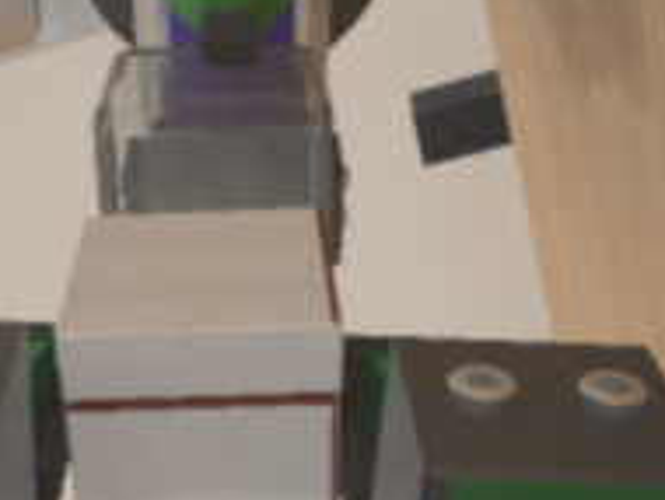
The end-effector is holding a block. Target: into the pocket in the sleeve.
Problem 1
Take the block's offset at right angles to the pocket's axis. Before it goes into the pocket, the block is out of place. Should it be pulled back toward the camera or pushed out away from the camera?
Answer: Pushed out
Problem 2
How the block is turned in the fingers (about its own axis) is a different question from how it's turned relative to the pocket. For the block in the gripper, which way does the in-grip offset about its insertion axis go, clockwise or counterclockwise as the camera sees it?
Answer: counterclockwise
